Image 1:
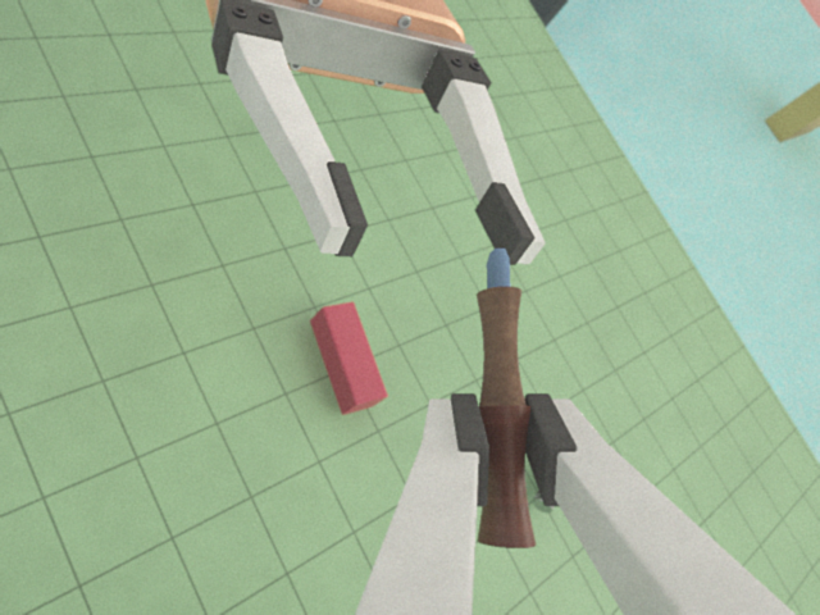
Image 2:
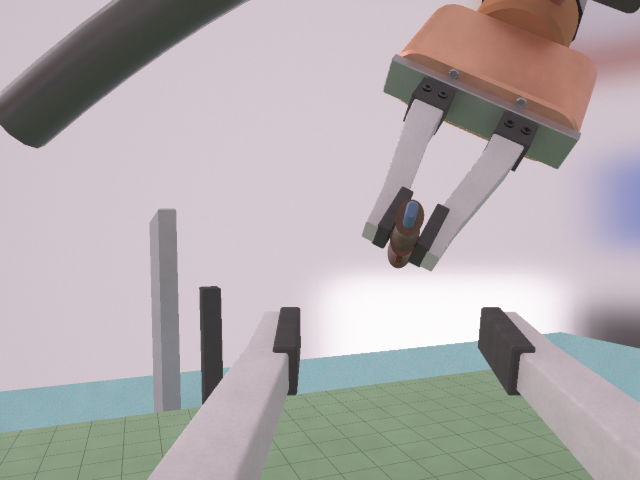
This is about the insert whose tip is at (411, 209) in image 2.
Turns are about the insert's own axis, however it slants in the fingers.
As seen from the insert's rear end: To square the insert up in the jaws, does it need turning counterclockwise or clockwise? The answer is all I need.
counterclockwise
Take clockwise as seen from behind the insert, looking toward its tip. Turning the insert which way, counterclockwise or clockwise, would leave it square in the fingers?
counterclockwise
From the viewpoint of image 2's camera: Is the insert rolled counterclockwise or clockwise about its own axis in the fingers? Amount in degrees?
counterclockwise, 13°
